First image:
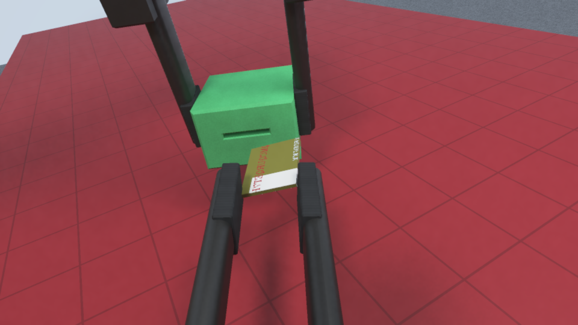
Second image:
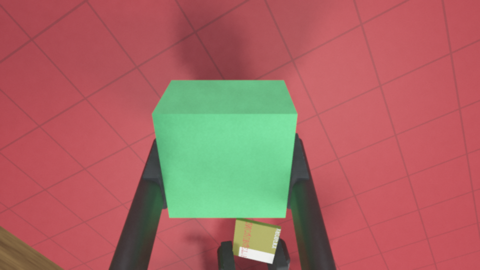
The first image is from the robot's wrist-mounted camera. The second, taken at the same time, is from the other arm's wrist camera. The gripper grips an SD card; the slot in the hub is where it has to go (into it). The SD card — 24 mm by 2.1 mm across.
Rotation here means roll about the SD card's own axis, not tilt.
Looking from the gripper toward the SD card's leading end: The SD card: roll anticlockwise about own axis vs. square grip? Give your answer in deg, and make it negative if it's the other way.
19
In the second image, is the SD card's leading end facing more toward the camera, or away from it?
Toward
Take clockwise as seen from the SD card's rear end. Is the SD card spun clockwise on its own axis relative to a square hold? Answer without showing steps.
No
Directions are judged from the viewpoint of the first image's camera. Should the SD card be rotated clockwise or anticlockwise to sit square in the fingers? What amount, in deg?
Clockwise, 19 deg
